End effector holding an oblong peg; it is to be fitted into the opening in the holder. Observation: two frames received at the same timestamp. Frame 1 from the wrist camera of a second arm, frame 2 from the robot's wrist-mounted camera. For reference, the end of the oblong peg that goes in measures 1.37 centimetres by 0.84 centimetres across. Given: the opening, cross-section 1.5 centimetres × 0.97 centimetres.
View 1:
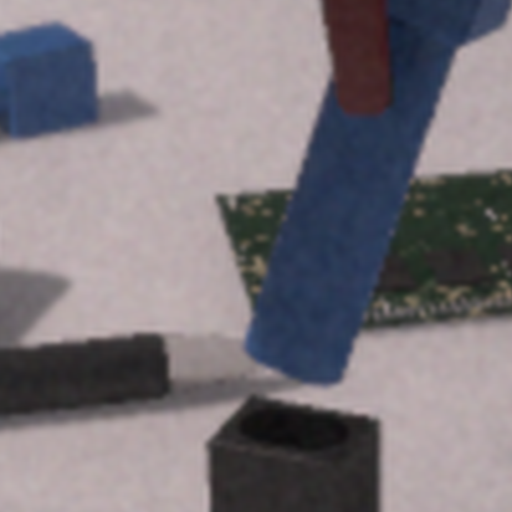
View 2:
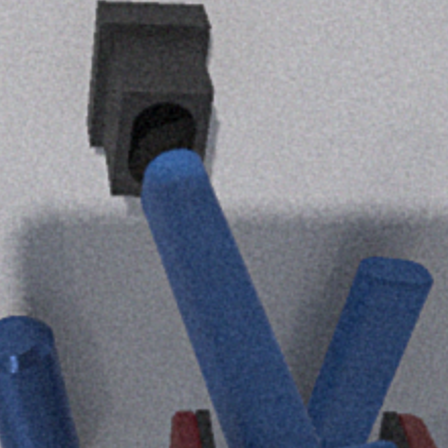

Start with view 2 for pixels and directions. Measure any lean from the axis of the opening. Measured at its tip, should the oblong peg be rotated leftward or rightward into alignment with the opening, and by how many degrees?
Rightward, 7°
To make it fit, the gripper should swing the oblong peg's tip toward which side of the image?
Right
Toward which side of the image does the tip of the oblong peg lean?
Left
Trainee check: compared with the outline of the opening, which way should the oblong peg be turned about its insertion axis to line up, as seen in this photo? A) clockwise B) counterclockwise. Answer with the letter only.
A
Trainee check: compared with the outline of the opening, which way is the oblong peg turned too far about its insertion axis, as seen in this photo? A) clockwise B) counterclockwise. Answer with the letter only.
B
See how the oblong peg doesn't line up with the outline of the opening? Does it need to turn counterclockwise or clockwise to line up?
clockwise
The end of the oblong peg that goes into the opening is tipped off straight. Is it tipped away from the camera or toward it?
toward
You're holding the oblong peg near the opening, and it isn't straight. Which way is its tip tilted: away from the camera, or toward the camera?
toward
